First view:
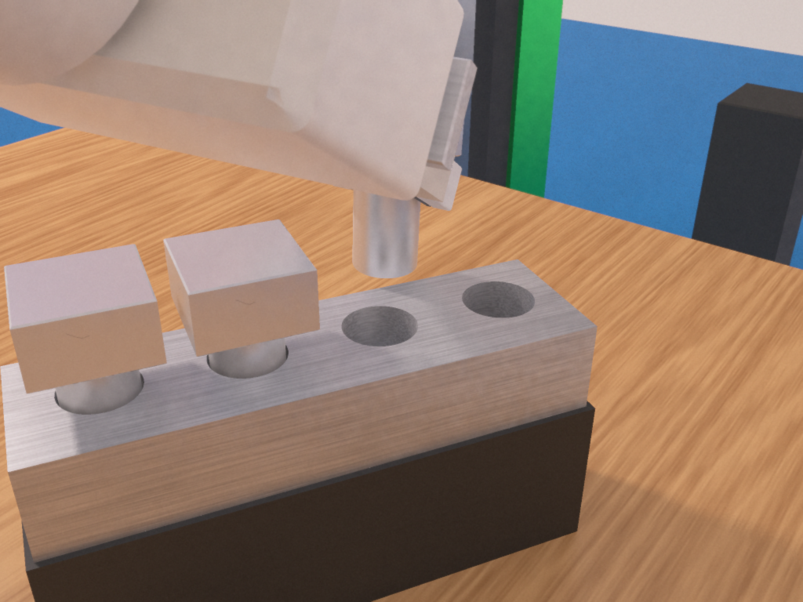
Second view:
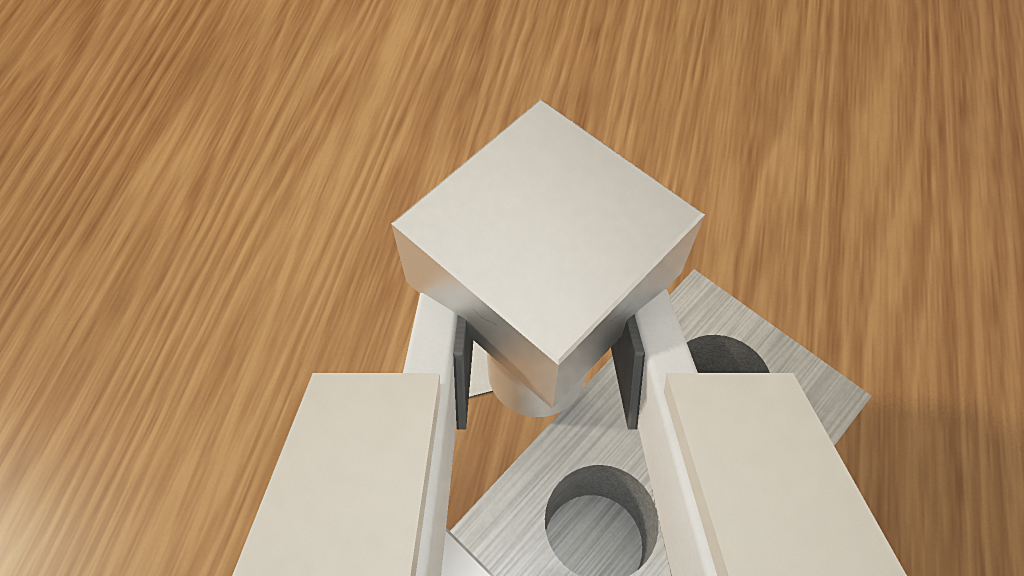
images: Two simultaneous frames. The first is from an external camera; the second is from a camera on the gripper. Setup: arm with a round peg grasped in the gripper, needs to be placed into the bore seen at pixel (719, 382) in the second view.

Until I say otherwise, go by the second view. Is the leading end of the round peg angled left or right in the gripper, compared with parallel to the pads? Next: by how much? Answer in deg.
0°
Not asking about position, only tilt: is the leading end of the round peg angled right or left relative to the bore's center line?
Left
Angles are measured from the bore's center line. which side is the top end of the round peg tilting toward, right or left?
right
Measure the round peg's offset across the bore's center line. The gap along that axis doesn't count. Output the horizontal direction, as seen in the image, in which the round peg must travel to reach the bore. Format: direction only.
right
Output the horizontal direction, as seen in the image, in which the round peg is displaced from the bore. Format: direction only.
left
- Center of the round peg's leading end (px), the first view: (384,262)
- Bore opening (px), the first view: (498,299)
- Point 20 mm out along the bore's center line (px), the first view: (502,243)
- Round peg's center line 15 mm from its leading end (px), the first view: (386,222)
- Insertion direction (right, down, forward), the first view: [-0.01, 0.86, 0.50]
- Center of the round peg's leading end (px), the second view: (536,370)
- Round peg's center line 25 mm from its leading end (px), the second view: (540,321)
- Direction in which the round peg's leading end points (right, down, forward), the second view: [0.00, 0.47, 0.88]
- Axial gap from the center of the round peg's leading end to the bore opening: 3.5 mm
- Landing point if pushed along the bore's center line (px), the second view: (536,375)
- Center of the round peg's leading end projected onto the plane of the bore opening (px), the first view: (385,271)
